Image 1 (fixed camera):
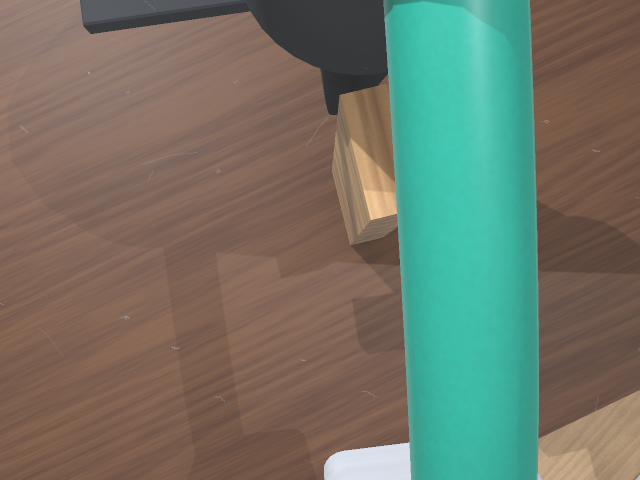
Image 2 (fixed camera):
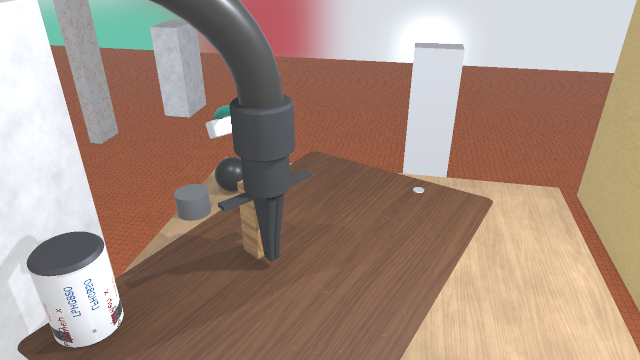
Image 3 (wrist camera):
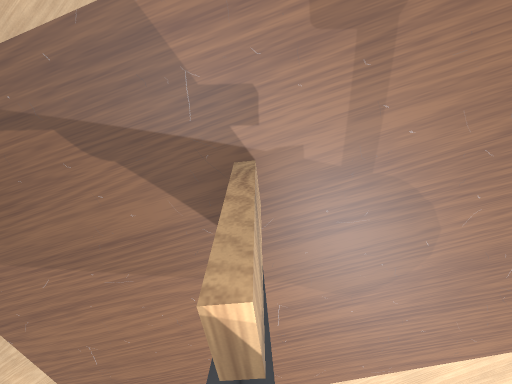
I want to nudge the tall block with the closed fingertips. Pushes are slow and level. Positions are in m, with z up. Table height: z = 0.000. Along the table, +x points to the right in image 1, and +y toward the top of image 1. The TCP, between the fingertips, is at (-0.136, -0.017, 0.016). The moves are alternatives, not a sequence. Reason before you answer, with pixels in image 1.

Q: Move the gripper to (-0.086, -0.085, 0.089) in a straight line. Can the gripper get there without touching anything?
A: Path of the gripper's tip: (343, 93) to (534, 257)
Height above the table: 0.016 m to 0.089 m
After 0.012 m, a finger hits the tall block at (375, 86).
Answer: No

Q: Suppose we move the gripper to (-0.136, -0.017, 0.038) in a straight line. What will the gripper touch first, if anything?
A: Path of the gripper's tip: (343, 93) to (345, 75)
Height above the table: 0.016 m to 0.038 m
Nothing is in the way.
Answer: Nothing

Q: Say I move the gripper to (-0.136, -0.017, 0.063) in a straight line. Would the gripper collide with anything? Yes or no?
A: Path of the gripper's tip: (343, 93) to (348, 51)
Height above the table: 0.016 m to 0.063 m
Nothing is in the way.
Answer: No
